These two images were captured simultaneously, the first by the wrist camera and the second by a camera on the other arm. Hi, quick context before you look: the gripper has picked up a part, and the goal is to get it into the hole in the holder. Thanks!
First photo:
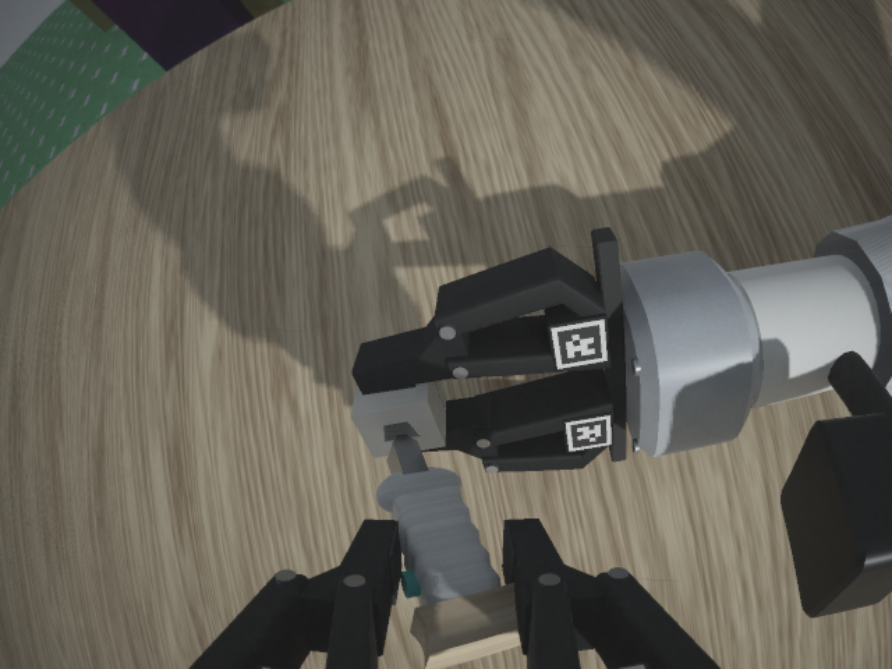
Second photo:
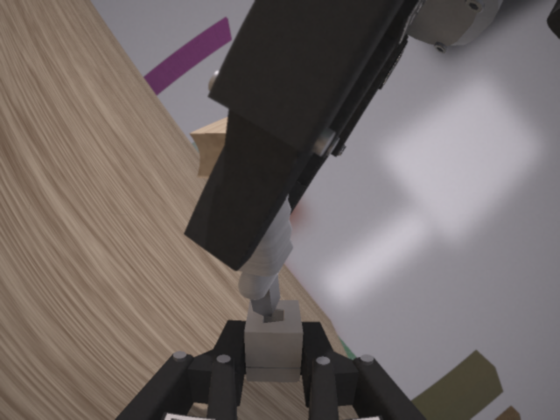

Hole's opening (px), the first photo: (398, 432)
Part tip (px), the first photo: (400, 437)
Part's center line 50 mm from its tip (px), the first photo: (450, 572)
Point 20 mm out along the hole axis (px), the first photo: (394, 481)
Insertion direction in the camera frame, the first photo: [-0.01, -0.59, 0.81]
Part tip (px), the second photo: (269, 312)
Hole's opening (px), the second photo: (273, 314)
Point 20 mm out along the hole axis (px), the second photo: (274, 267)
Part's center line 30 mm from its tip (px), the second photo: (260, 250)
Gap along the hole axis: 0.9 mm
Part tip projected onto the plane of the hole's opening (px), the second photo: (269, 314)
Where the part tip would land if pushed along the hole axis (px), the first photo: (400, 435)
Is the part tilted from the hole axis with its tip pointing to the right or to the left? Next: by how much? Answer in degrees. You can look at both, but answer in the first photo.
Left, 18°
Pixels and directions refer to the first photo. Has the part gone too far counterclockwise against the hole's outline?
No
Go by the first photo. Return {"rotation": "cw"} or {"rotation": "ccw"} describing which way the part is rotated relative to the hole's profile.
{"rotation": "cw"}
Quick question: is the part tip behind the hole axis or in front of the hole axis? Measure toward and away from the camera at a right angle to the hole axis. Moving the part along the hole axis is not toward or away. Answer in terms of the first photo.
Behind
